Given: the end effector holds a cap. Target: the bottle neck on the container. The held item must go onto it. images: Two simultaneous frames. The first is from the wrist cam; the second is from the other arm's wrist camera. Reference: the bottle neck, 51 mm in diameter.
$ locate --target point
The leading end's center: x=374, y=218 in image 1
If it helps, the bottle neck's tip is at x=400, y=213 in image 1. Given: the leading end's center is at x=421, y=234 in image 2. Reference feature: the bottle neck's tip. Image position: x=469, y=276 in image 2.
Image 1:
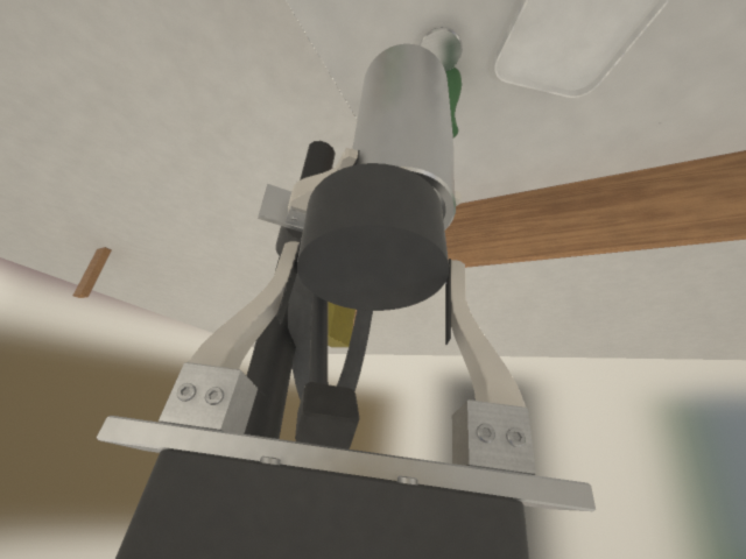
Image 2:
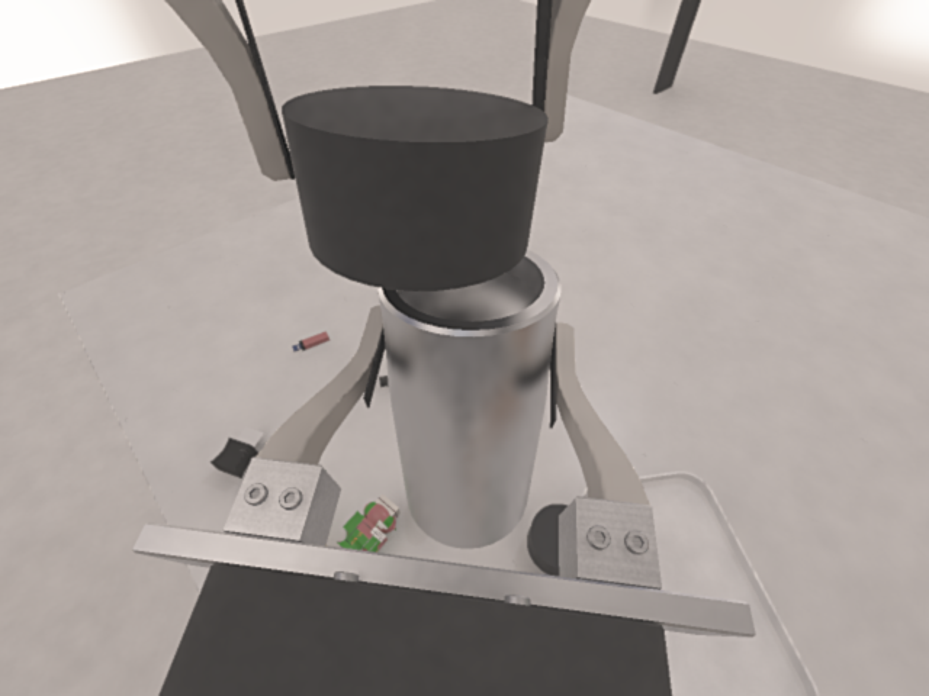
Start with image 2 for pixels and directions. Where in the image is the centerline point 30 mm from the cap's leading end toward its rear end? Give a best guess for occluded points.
x=418, y=108
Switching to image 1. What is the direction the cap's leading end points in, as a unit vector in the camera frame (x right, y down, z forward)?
[0.02, -0.84, 0.55]
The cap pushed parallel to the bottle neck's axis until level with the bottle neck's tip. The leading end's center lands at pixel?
x=376, y=200
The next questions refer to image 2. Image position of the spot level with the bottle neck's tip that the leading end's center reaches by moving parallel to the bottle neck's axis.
x=423, y=270
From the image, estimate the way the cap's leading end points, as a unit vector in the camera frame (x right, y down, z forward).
[-0.05, 0.77, 0.64]
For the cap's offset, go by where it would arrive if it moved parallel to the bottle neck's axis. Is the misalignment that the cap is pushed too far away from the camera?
Yes
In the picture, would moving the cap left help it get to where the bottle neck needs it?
No
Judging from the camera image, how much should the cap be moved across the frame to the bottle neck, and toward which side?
12.9 mm toward the right
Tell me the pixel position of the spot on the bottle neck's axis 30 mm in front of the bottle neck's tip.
x=470, y=164
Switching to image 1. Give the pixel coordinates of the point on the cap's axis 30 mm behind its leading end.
x=372, y=275
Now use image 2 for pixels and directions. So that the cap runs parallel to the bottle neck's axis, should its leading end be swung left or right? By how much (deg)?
Right, 3°
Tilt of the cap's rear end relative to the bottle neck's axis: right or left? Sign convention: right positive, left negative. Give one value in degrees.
+3
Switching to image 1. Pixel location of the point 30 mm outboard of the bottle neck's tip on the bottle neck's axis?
x=398, y=265
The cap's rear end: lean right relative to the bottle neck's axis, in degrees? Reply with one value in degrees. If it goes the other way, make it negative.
+3
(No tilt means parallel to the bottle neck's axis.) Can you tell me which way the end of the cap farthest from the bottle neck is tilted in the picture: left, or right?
Right
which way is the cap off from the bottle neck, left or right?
left
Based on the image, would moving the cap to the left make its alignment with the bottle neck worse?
Yes
